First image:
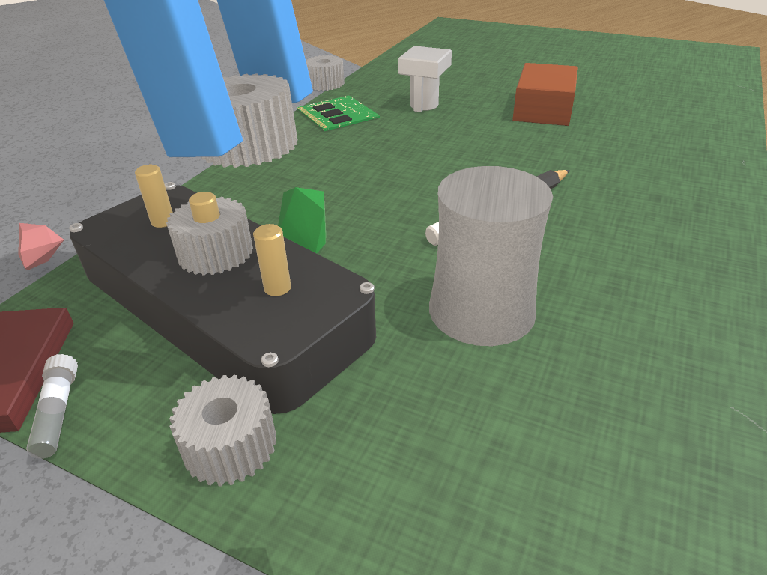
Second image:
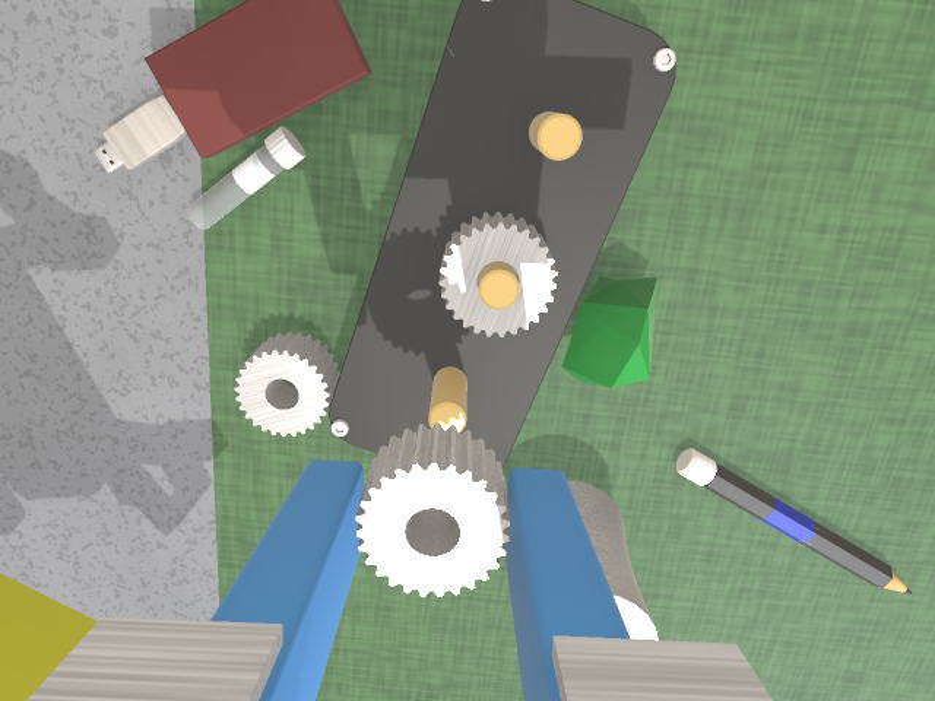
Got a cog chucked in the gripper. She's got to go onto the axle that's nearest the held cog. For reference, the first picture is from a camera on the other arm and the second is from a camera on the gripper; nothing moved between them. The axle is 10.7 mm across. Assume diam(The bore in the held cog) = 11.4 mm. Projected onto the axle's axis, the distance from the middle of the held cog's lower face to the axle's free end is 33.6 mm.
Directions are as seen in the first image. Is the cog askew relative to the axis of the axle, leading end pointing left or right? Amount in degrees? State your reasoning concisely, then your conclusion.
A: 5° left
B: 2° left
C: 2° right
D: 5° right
Leading end at (249, 146)
10 mm back along its center line: (243, 116)
If it were straight, that would be at (244, 117)
The difference has a component of 0.9 px left
At about 3.2 px/mm, that's 0.9 / 3.2 = 0.3 mm
Its tail end leans asin(0.3 / 10) = 2° that way, so its leading end points right
So: C
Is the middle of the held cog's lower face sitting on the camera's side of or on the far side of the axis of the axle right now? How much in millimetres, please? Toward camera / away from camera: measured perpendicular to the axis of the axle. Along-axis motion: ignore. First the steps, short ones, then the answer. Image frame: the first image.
The first image: leading end at (249, 146), axle at (267, 230)
The second image: leading end at (436, 485), axle at (447, 420)
Let g be the gap along the axis, d the offset away from the first image's camera, and s the offset to the right in the first image
s ≈ -1.1 mm
In the first image it looks 28.1 mm out along the axis: 0.85 g + 0.53 d = 28.1
In the second image it looks 15.1 mm out along the axis: 0.46 g - 0.56 d + 0.69 s = 15.1
Solving: g = 33.5 mm, d = -0.8 mm
So: Camera's side, 0.8 mm
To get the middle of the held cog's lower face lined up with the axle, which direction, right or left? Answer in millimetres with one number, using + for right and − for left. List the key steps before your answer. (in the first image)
Leading end at (249, 146), axle at (267, 230)
Gap along the axis ≈ 33.6 mm
Pushed straight on, it lands at (264, 232)
Its miss has a component of 2.9 px left
Scale that way ≈ 2.78 px/mm
Offset = 2.9 / 2.78 = 1.0 mm
So: +1.0
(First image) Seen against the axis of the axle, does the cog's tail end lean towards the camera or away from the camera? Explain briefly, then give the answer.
Leading end at (249, 146)
10 mm back along its center line: (243, 116)
If it were straight, that would be at (244, 117)
The difference has a component of 0.4 px away from the camera
At about 1.19 px/mm, that's 0.4 / 1.19 = 0.3 mm
Its tail end leans asin(0.3 / 10) = 2° that way, so its leading end points towards the camera
So: Away
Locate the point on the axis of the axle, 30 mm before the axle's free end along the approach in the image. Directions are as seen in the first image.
(254, 155)
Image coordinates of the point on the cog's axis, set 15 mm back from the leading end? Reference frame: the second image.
(433, 522)
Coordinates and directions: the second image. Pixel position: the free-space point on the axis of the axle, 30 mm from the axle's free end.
(442, 478)
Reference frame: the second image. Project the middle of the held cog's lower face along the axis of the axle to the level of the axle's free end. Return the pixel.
(442, 419)
